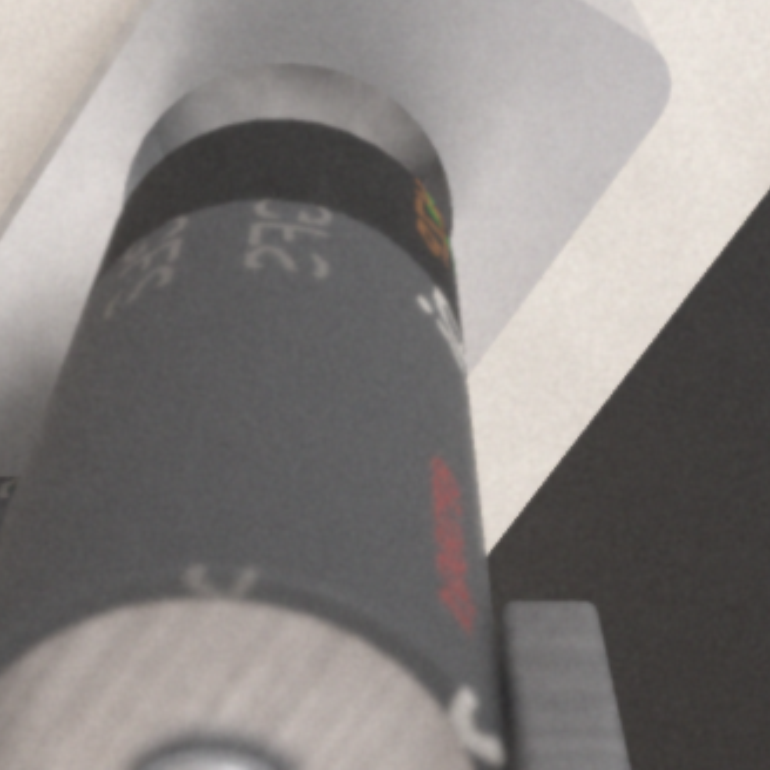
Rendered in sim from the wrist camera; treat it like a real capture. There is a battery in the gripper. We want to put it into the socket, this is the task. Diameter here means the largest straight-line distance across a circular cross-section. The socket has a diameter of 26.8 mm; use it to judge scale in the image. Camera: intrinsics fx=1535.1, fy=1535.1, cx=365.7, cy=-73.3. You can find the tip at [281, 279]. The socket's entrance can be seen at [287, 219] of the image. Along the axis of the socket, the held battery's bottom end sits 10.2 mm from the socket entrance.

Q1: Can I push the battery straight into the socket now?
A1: Yes. It's lined up and straight, so guide it straight in.

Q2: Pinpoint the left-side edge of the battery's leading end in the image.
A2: [107, 260]

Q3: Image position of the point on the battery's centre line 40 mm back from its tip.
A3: [232, 664]

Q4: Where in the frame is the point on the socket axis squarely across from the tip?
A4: [280, 279]
